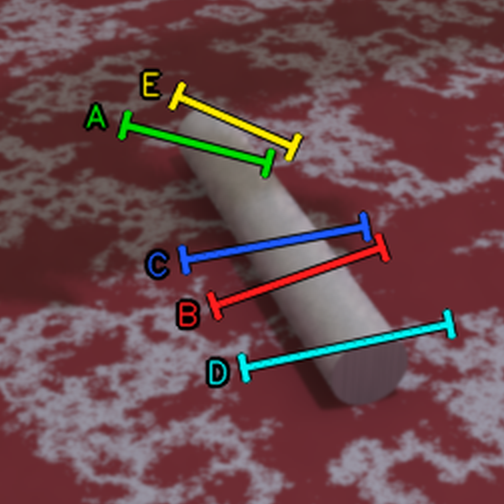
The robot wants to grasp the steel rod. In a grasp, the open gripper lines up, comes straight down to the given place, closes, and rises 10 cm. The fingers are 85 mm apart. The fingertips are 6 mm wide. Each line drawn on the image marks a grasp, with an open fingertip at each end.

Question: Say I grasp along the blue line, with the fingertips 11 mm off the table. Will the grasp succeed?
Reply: Yes.
